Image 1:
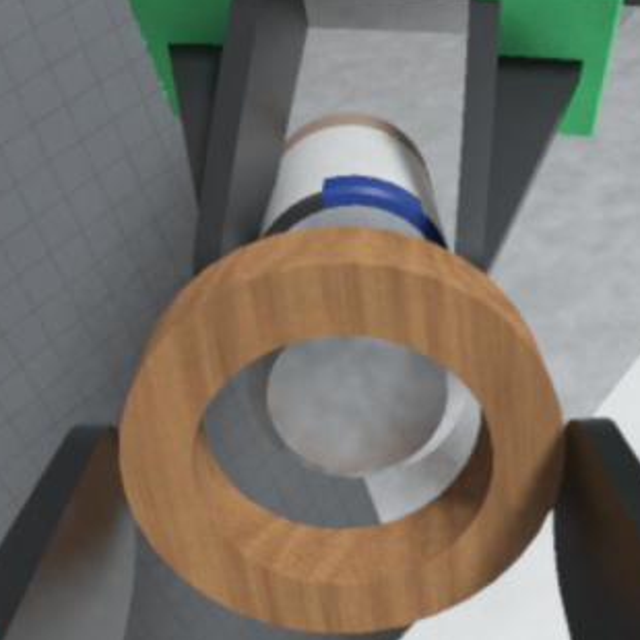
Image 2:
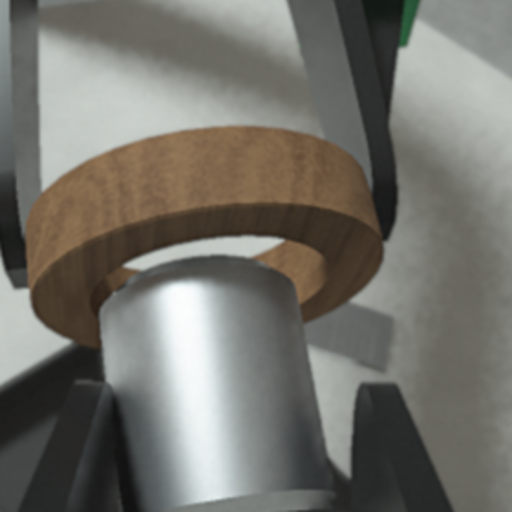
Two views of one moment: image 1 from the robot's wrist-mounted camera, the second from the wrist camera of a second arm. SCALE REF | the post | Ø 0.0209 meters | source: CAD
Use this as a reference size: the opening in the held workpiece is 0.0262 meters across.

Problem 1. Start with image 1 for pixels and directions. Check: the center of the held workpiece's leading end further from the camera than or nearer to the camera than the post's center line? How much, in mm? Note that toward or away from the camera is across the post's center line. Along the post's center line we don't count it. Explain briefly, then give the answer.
Image 1: leading end at (341, 418), post at (357, 397)
Image 2: leading end at (209, 292), post at (196, 289)
Let g be the gap along the axis, d the offset away from image 1's camera, and s the offset to the right in image 1
s ≈ -1.6 mm
In image 1 it looks 1.9 mm out along the axis: 0.5 g + 0.86 d + 0.01 s = 1.9
In image 2 it looks -0.5 mm out along the axis: 0.92 g - 0.38 d + 0.02 s = -0.5
Solving: g = 0.3 mm, d = 2.0 mm
Answer: Further, 2.0 mm

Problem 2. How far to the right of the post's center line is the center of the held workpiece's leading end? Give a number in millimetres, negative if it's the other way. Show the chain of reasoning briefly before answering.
Leading end at (341, 418), post at (357, 397)
Gap along the axis ≈ 0.3 mm
Pushed straight on, it lands at (341, 417)
Its miss has a component of 16.7 px to the left
Scale that way ≈ 10.71 px/mm
Offset = 16.7 / 10.71 = 1.6 mm
Answer: -1.6

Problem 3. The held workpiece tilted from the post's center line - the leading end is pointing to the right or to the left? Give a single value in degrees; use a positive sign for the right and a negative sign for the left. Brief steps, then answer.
Leading end at (341, 418)
10 mm back along its center line: (343, 479)
If it were straight, that would be at (342, 479)
The difference has a component of 0.9 px to the right
At about 11.77 px/mm, that's 0.9 / 11.77 = 0.1 mm
Its rear end leans asin(0.1 / 10) = 1° that way, so its leading end points to the left
Answer: -1

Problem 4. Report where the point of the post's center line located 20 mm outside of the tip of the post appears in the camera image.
(363, 529)

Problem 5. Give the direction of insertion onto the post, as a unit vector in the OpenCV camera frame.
[-0.02, -0.35, 0.94]

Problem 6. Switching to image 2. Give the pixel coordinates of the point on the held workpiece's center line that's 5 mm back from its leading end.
(203, 250)

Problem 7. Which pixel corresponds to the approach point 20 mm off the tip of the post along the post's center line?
(173, 131)

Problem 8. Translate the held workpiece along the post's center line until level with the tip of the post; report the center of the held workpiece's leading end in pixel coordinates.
(210, 294)

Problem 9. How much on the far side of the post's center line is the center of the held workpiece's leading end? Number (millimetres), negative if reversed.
+2.2

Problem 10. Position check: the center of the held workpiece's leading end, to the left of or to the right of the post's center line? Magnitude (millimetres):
Right, 1.4 mm

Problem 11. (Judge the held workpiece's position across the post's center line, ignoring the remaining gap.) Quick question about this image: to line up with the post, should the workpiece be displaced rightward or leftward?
It should be displaced leftward.
